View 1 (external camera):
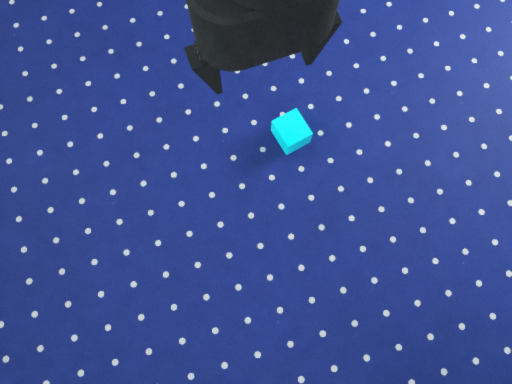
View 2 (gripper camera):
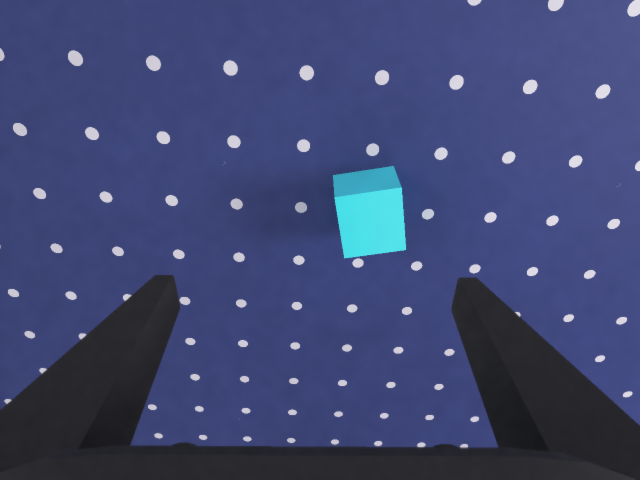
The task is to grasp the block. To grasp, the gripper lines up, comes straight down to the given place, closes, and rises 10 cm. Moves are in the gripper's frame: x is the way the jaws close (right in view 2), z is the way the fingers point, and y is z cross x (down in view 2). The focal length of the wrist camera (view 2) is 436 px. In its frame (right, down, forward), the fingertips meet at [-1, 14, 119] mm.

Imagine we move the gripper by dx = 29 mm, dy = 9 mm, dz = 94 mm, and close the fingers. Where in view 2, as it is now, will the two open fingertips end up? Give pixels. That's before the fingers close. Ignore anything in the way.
[298, 181] and [461, 182]

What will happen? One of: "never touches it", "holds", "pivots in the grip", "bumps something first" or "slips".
holds
